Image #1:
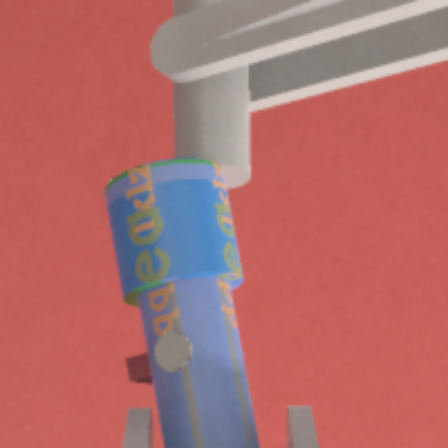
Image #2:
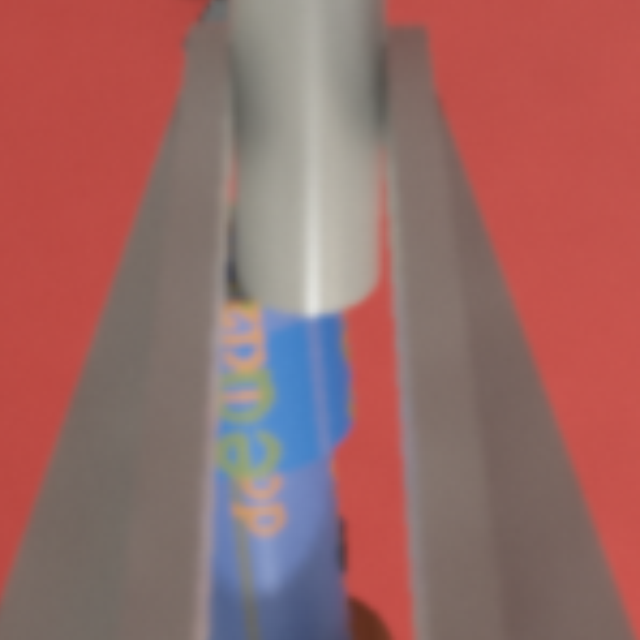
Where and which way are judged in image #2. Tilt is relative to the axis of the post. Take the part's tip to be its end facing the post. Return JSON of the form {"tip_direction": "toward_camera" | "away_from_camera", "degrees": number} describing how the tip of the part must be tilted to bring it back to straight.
{"tip_direction": "toward_camera", "degrees": 8}
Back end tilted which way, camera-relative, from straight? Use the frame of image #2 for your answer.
Toward the camera.
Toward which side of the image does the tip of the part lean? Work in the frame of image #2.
Left
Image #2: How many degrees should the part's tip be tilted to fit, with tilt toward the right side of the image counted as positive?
5°
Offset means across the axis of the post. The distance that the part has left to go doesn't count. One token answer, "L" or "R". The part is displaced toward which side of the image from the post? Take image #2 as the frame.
L
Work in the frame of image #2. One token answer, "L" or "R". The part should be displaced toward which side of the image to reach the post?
R
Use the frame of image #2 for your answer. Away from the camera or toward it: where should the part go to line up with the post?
Toward it
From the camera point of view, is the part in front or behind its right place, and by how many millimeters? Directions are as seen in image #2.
Behind, 5 mm
